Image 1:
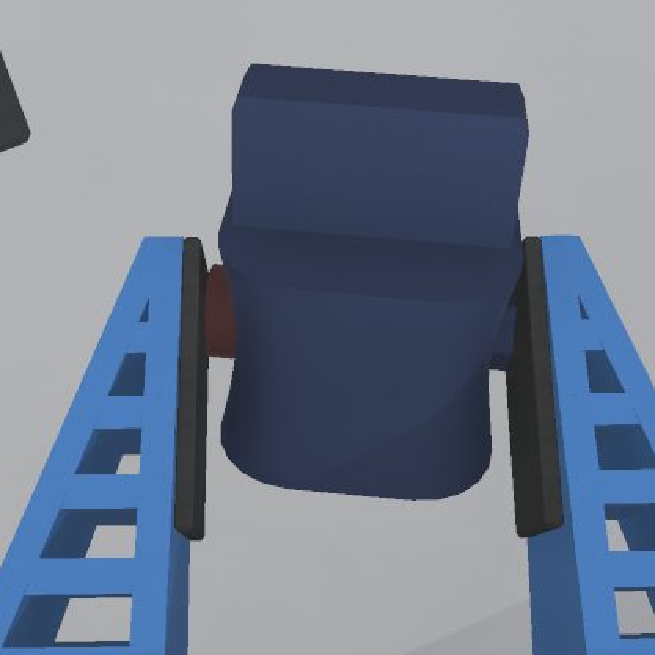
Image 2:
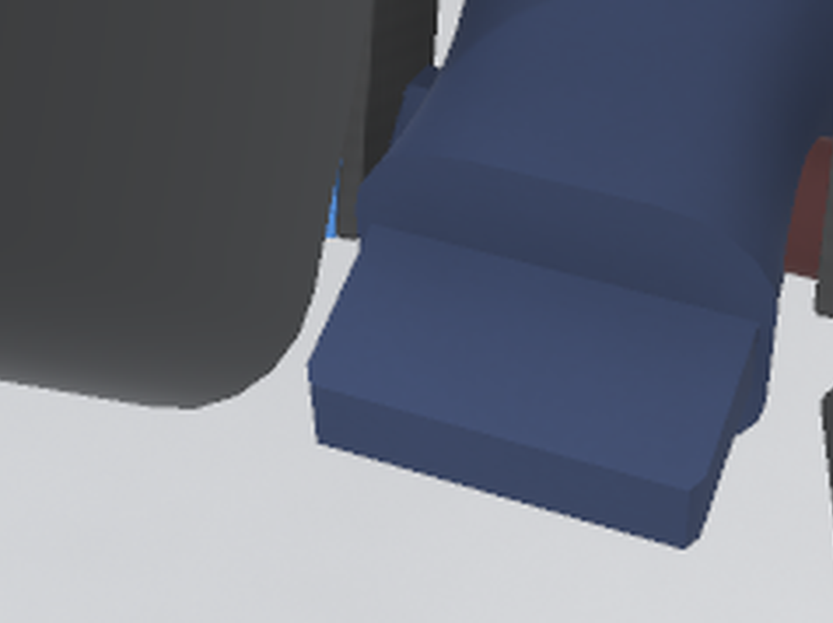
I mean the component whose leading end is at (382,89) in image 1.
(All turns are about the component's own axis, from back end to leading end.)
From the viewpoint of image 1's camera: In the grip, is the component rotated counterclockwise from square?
No

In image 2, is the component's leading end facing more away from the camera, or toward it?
Toward

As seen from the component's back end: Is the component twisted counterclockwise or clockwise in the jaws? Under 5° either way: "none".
Counterclockwise

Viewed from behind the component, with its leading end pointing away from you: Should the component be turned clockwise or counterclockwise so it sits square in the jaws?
Clockwise

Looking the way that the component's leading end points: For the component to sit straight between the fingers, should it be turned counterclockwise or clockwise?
Clockwise
